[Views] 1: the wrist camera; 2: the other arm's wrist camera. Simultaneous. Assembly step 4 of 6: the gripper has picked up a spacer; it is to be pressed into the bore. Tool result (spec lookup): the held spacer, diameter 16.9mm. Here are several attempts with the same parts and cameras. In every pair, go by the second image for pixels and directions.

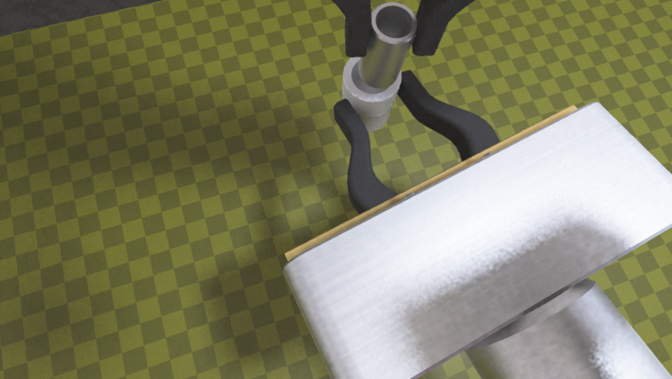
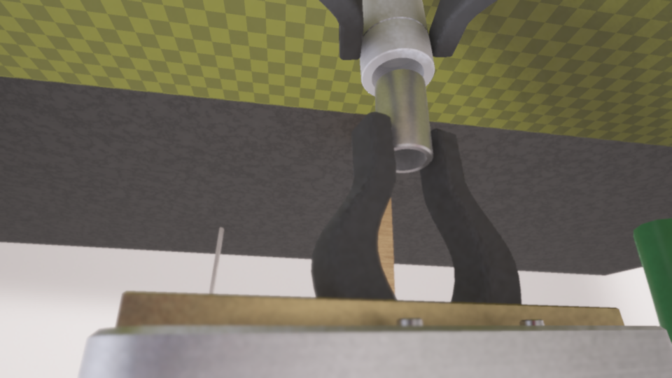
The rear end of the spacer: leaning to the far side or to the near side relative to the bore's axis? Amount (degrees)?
Near side, 2 degrees

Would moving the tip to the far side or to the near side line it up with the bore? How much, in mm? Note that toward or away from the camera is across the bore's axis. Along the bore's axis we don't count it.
Far side, 2.9 mm

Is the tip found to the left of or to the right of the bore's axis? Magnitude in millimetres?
Right, 0.3 mm
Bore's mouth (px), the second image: (397, 77)
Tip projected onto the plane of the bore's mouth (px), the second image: (397, 71)

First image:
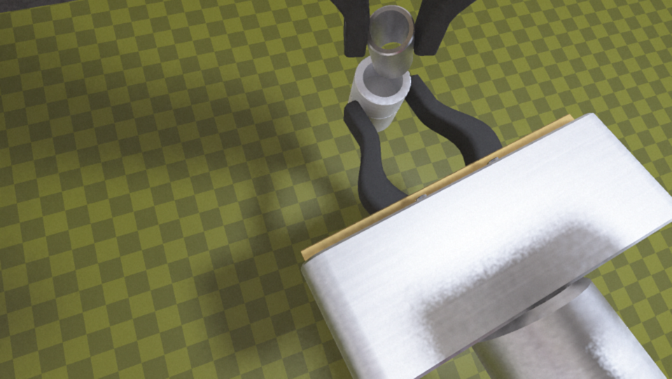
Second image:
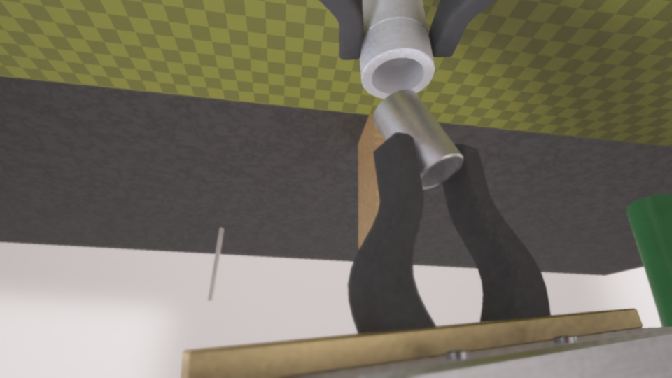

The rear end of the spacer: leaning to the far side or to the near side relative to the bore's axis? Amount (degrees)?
Near side, 2 degrees

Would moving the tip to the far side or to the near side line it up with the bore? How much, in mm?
Near side, 0.5 mm

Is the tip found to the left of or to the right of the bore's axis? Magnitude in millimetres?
Left, 1.9 mm
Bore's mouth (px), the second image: (397, 77)
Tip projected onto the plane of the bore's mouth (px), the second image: (392, 78)
